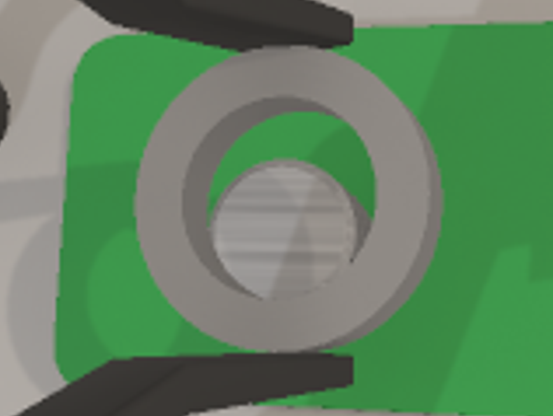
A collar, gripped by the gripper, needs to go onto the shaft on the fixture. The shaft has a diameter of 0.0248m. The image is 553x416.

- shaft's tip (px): [278, 232]
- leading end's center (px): [298, 207]
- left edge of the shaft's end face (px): [214, 235]
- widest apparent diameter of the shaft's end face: 134 px
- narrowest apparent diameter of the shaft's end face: 126 px
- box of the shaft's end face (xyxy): [214, 167, 343, 298]
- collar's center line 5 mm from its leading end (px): [286, 202]
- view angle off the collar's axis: 19 degrees
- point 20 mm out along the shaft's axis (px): [240, 210]
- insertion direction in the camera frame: [0.25, 0.10, 0.96]
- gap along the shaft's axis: 33.2 mm
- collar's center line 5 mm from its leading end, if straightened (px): [288, 200]
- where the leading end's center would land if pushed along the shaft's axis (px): [351, 245]

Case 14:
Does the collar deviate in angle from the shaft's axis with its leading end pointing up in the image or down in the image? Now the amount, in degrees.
up, 2 degrees

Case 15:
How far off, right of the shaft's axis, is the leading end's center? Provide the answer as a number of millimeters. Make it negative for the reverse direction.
12.1

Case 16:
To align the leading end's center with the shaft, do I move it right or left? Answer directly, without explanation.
left

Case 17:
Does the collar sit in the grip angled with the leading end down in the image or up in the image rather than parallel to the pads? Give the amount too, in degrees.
down, 4 degrees

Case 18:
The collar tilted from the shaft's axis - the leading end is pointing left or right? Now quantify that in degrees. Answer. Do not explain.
right, 2 degrees

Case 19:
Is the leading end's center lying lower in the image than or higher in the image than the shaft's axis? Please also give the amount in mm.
lower, 2.6 mm

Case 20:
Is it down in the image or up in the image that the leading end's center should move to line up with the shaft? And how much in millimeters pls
up, 2.6 mm
